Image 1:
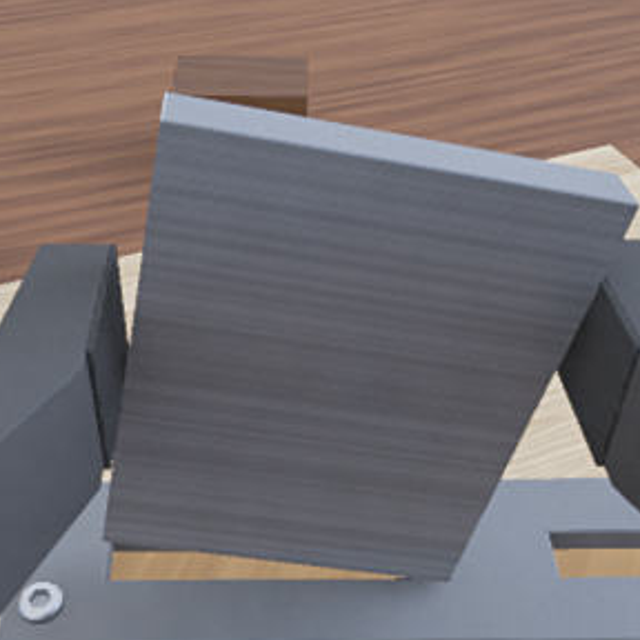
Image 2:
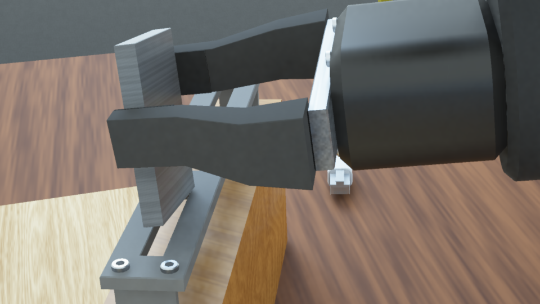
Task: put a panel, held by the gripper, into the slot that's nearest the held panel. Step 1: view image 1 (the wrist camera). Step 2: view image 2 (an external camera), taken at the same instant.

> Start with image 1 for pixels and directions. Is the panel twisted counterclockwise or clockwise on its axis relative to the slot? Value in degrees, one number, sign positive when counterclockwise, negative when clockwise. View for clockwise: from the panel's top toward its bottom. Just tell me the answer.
0
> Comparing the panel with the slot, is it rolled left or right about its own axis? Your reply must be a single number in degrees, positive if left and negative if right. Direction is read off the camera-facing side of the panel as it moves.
0
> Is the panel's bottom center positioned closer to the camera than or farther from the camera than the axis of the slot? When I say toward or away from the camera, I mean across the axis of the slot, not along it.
closer
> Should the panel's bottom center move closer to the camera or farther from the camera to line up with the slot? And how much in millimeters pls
farther, 1.6 mm
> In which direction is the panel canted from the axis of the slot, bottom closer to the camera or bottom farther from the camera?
closer
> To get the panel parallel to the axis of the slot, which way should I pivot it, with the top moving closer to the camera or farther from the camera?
closer
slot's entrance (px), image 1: [275, 554]
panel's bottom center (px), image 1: [278, 543]
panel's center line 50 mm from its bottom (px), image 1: [379, 225]
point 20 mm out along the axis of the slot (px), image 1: [276, 465]
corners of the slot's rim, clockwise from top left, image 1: [110, 534], [441, 531], [449, 576], [104, 578]
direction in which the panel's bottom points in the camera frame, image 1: [-0.19, 0.78, 0.60]
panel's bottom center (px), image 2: [170, 206]
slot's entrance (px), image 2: [167, 219]
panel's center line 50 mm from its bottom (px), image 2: [148, 62]
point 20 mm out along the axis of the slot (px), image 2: [162, 167]
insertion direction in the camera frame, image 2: [0.04, 0.91, 0.42]
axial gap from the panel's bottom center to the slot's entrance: 5.2 mm
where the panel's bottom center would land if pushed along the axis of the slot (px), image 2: [172, 219]
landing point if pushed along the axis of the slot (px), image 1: [277, 565]
